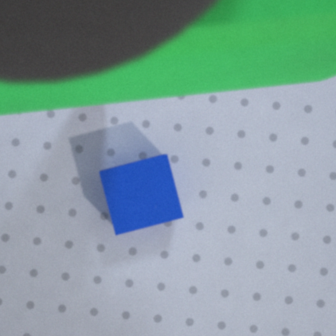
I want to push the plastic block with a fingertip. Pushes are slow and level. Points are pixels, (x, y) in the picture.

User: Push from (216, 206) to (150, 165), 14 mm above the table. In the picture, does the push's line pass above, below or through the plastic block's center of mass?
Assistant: Above it

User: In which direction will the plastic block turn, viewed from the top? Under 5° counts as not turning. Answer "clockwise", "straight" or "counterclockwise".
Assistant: counterclockwise
